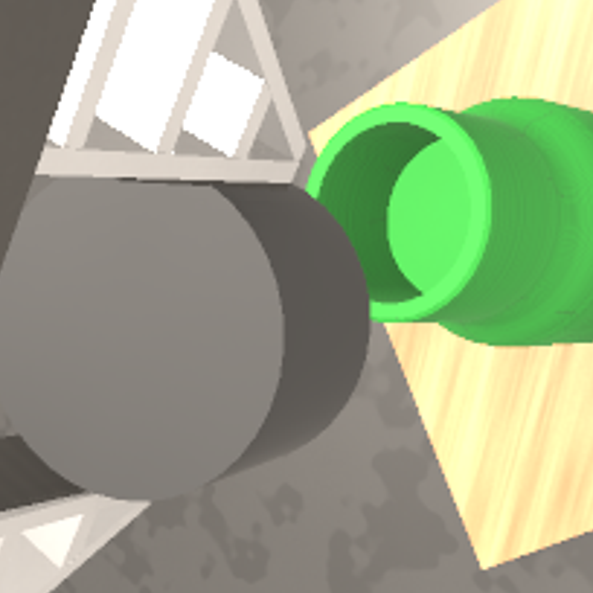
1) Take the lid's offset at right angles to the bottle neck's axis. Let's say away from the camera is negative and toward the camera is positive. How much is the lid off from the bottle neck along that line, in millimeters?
-7 mm

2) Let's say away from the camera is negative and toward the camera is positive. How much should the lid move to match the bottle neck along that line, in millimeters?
+7 mm

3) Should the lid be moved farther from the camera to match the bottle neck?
No

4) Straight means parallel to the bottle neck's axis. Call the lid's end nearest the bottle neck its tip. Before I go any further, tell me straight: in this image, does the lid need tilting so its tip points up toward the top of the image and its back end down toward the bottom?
No

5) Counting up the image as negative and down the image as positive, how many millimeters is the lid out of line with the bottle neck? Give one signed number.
+12 mm

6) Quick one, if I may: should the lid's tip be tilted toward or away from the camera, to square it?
Toward
